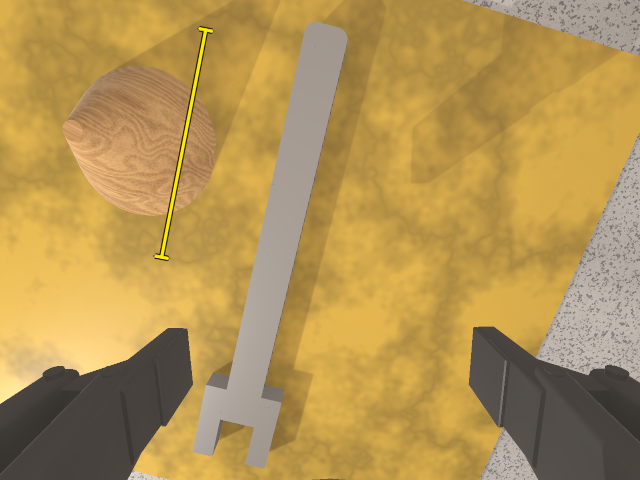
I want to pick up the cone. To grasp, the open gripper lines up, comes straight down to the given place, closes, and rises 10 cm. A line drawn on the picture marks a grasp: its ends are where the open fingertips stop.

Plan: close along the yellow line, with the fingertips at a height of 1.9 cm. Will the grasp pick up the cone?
No
